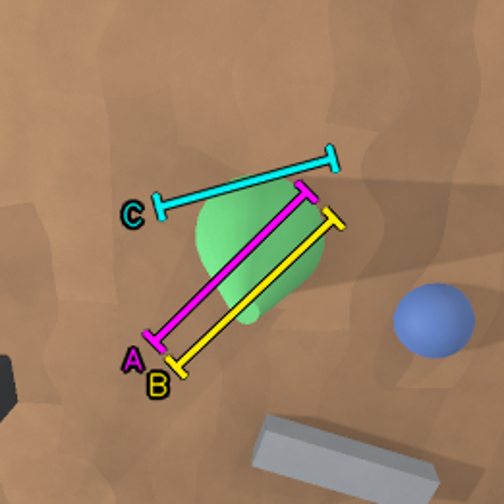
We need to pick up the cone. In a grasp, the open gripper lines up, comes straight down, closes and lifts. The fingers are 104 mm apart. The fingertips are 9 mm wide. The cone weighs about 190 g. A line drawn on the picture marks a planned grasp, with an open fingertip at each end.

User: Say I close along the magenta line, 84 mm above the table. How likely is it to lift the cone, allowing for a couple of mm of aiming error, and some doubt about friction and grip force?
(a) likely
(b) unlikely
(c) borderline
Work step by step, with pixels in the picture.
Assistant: Open fingertips: (154, 341) and (306, 191)
Way in: clear.
The fingers overlap it by 8 mm from their tips.
They meet a corner or a slope.
That's too steep for friction to hold.
Answer: b
